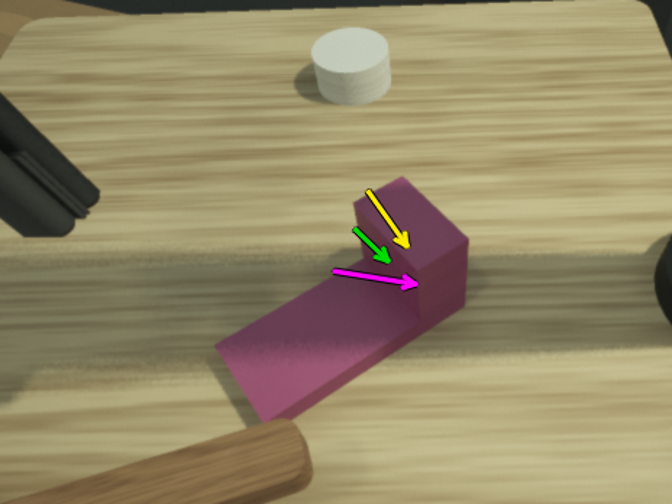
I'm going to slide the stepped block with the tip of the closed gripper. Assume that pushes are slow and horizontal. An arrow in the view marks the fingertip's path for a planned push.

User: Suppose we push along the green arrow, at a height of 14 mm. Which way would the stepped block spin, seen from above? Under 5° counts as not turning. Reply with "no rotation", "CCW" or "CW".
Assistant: CW
